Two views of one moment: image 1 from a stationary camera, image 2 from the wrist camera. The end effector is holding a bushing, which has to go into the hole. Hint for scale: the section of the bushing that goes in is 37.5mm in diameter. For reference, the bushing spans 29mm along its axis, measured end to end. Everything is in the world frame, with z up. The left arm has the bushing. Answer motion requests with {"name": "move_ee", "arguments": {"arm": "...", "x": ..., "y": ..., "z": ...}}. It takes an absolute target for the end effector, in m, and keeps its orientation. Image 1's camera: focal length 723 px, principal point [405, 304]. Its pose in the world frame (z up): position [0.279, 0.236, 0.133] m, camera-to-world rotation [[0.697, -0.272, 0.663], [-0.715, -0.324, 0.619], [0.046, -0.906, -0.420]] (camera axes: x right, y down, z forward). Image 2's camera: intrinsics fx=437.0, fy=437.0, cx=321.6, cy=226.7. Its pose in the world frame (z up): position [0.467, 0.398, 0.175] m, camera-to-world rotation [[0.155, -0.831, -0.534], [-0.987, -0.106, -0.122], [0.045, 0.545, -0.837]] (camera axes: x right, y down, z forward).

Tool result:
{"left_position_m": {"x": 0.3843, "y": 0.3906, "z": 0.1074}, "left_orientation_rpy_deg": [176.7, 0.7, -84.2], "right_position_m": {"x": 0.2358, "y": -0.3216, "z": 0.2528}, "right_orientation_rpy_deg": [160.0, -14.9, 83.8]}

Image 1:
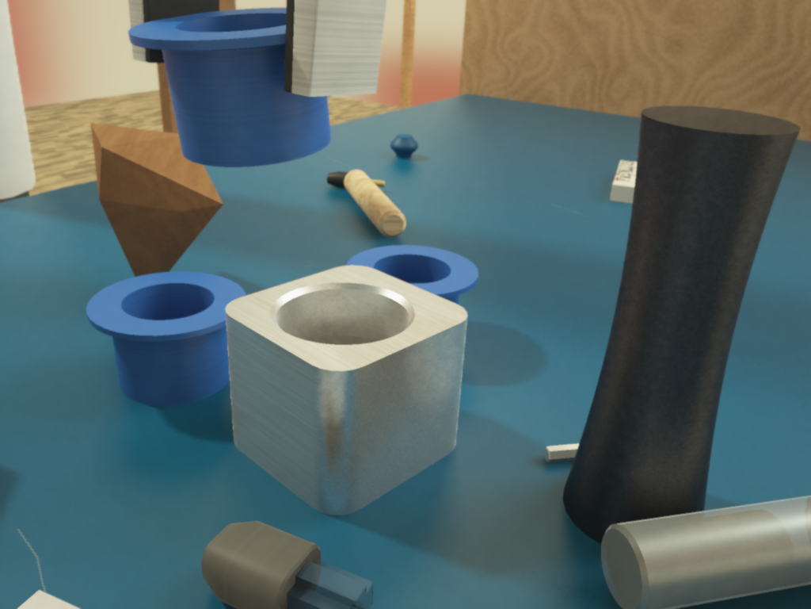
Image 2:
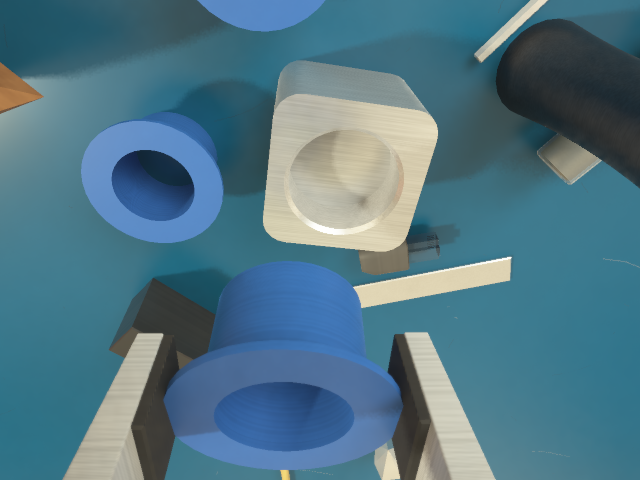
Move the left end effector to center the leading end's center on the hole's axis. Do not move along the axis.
{"name": "move_ee", "arguments": {"arm": "left", "x": 0.4001, "y": 0.3749, "z": 0.1074}}
